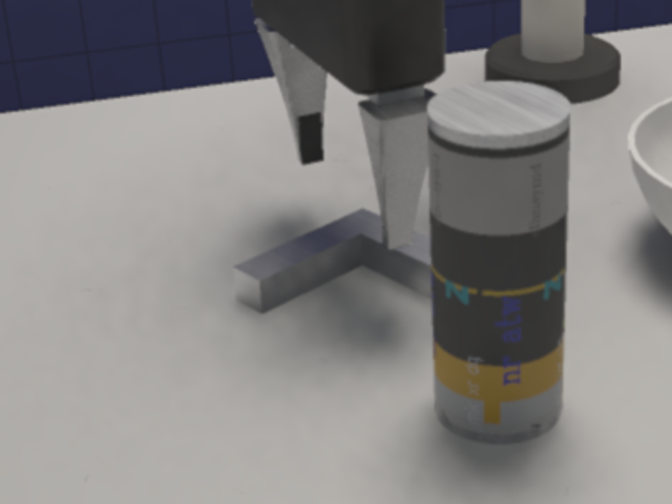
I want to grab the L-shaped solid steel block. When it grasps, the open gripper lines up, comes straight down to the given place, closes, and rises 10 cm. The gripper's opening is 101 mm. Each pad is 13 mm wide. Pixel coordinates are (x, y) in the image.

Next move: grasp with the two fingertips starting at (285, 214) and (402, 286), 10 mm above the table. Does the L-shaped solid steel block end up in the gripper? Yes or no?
Yes
